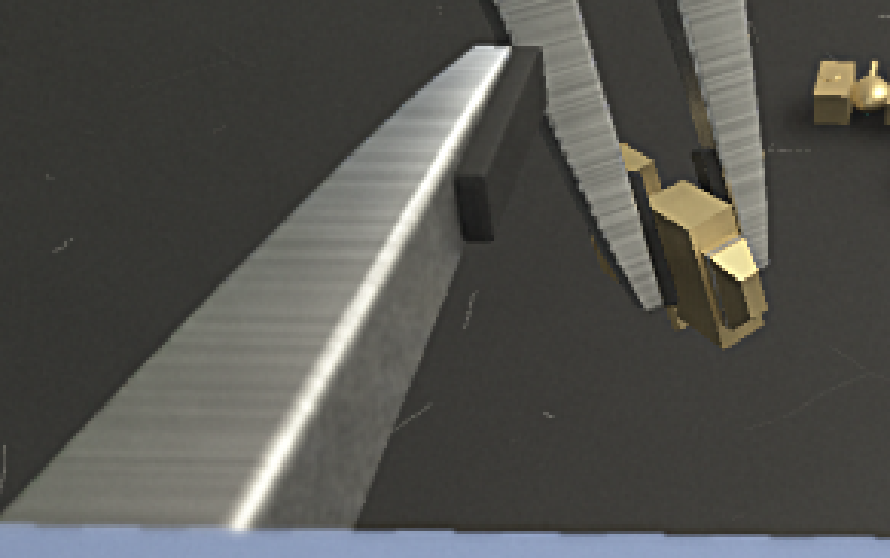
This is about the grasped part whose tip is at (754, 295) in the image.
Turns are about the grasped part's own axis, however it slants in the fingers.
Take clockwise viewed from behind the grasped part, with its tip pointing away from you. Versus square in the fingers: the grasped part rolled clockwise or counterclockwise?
Clockwise
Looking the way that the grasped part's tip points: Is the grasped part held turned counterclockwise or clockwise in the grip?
Clockwise
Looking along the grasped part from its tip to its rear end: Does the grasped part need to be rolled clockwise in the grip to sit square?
Yes
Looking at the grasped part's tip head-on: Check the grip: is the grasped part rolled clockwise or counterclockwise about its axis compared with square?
Counterclockwise
